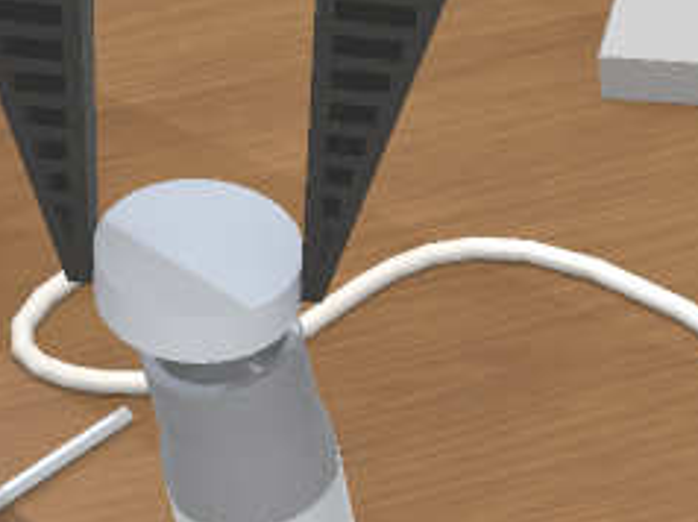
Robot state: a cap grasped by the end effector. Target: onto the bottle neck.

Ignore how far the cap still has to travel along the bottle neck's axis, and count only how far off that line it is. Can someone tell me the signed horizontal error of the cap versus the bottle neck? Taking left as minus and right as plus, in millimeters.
-1.7 mm

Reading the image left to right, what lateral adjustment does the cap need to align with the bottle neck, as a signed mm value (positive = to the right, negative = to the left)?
+1.7 mm

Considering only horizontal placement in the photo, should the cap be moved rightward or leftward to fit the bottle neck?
It should be moved rightward.

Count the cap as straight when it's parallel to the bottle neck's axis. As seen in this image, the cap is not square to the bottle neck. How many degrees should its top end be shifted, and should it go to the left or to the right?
11 degrees, to the left

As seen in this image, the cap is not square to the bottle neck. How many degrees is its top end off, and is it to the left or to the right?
11 degrees, to the right

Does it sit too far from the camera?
No.

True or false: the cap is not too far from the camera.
True
